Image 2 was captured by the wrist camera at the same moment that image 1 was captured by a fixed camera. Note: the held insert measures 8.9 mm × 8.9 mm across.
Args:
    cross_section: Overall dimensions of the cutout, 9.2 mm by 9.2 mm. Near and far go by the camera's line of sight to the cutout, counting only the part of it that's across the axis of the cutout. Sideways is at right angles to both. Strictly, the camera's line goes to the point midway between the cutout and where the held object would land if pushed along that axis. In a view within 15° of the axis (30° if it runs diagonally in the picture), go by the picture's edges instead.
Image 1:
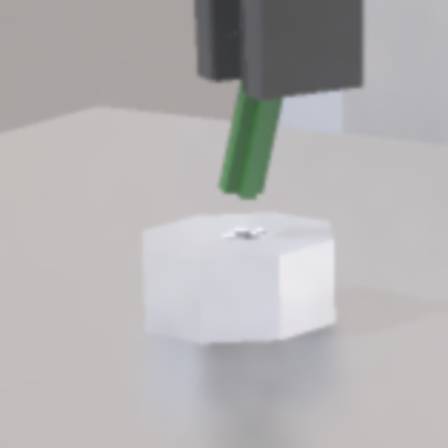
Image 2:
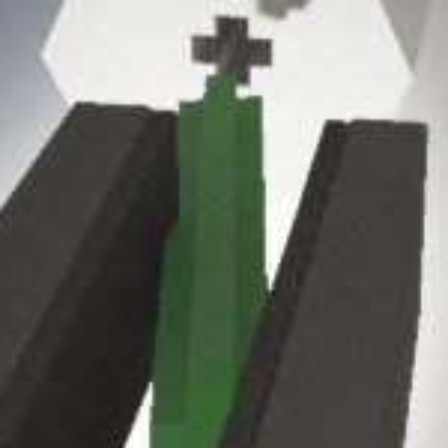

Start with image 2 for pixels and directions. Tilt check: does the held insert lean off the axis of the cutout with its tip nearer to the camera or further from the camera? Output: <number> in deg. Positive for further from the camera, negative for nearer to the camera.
13

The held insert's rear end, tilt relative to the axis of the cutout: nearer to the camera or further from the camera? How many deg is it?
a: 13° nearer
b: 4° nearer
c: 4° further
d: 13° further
a

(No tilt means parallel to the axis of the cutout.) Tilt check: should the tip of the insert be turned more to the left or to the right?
right

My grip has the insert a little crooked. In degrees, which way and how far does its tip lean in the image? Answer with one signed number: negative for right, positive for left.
10°

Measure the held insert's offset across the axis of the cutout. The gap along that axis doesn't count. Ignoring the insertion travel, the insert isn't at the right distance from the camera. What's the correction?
Bring it closer to the camera.

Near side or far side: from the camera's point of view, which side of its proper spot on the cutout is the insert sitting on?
Far side
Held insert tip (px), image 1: (240, 190)
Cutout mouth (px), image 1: (246, 234)
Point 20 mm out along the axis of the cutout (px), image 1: (243, 139)
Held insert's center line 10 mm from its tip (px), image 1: (250, 145)
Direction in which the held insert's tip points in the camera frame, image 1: [-0.17, 0.81, 0.57]
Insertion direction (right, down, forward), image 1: [0.05, 0.90, 0.42]
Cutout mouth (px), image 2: (232, 51)
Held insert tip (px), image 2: (220, 112)
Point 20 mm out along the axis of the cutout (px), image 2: (183, 156)
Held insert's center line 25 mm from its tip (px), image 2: (216, 233)
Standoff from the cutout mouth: 9.6 mm
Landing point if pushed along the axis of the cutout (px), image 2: (242, 64)
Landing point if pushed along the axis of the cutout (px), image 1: (241, 236)

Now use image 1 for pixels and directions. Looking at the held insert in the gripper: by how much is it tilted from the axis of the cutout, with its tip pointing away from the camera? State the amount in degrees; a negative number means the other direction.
10

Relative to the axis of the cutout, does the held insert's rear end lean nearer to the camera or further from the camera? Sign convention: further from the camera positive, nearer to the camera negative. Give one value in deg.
-10
